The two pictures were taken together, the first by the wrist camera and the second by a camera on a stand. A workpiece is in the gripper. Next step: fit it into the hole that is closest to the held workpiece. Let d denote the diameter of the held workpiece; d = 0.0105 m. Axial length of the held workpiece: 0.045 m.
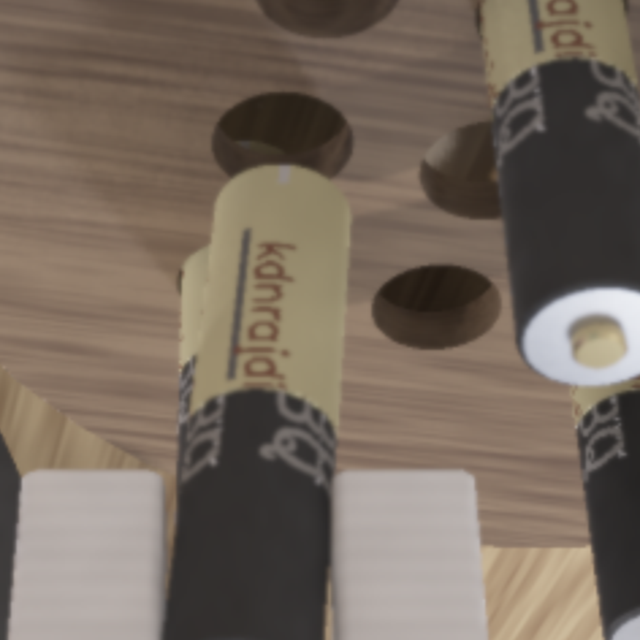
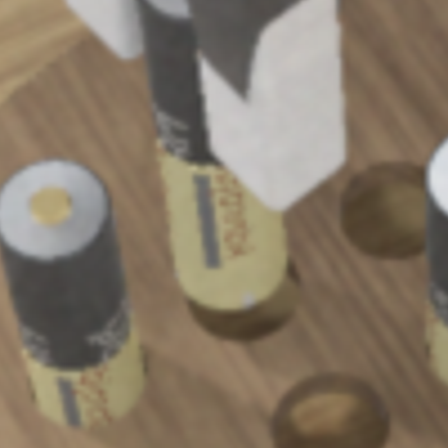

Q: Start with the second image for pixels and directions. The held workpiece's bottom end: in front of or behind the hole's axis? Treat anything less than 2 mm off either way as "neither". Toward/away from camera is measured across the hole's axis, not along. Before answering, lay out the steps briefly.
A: The second image: leading end at (231, 264), hole at (243, 290)
The first image: leading end at (283, 211), hole at (282, 143)
Let g be the gap along the axis, d the offset away from the second image's camera, and s the offset to the right in the second image
s ≈ -0.9 mm
In the second image it looks 2.6 mm out along the axis: 0.48 g + 0.88 d = 2.6
In the first image it looks 5.2 mm out along the axis: 0.7 g - 0.4 d - 0.59 s = 5.2
Solving: g = 6.4 mm, d = -0.5 mm
Answer: neither
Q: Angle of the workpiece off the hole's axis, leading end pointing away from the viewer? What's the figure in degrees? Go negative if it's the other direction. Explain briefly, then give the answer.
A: If it were straight, the workpiece would be seen about 29° from end-on
It's seen about 34° from end-on
Its back end leans 34 - 29 = 5° away from the viewer, so its leading end points toward the viewer
Answer: -5
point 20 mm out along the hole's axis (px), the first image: (285, 337)
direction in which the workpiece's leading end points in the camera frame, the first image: [0.07, -0.73, 0.68]
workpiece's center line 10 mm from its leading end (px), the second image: (223, 204)
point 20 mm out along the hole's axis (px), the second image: (230, 186)
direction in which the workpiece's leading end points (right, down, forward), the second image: [-0.01, 0.67, 0.74]
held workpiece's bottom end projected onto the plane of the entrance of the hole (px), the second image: (235, 296)
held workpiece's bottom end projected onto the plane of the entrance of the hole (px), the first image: (282, 153)
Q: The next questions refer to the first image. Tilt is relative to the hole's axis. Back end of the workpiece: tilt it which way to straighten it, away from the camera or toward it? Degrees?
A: Away from the camera, 3°
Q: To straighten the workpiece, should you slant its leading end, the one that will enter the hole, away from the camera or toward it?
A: toward
